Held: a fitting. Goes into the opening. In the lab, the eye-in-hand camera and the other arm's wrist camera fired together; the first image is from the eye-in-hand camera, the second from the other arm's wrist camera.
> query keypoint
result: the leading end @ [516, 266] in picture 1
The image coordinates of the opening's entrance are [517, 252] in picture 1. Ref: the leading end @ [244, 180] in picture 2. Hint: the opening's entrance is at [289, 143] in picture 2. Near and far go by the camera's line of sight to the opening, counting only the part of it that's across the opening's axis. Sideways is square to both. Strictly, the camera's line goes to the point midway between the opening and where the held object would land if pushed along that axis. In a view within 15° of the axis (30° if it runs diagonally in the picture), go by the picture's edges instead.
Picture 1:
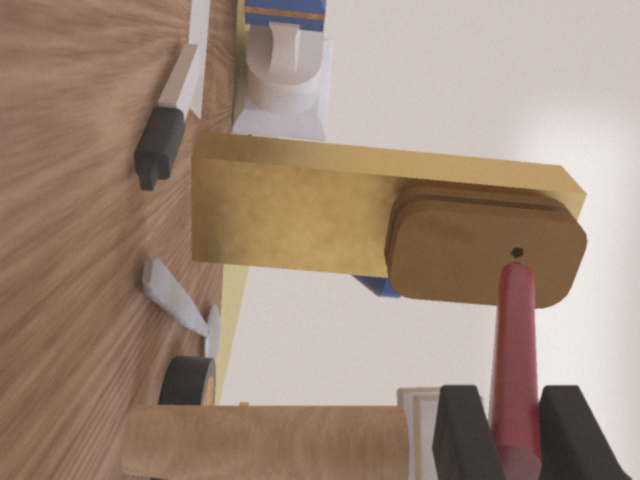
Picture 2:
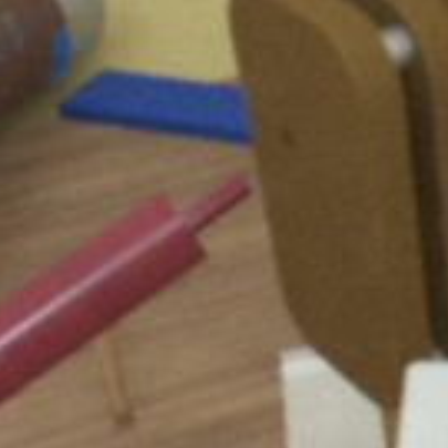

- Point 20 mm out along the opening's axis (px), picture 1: [538, 290]
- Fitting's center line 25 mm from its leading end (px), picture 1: [515, 307]
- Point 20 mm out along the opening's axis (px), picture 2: [153, 196]
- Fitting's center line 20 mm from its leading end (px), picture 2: [118, 269]
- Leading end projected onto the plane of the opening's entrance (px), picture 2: [293, 161]
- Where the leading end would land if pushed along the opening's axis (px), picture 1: [508, 253]
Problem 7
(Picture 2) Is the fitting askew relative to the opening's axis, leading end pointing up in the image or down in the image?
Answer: Up
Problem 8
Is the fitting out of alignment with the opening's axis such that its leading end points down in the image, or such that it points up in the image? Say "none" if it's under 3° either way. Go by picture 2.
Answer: Up
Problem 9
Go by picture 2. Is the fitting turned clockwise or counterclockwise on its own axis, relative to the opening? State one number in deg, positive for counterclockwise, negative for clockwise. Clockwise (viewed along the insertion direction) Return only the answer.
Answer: 3.4
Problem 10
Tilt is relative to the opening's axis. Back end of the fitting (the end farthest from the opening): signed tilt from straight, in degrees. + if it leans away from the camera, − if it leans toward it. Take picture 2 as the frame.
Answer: 13.4°
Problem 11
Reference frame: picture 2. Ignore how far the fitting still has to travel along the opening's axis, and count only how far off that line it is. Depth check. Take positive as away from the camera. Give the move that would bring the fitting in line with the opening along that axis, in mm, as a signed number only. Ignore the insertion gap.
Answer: -0.9
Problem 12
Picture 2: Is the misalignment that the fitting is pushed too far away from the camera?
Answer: Yes
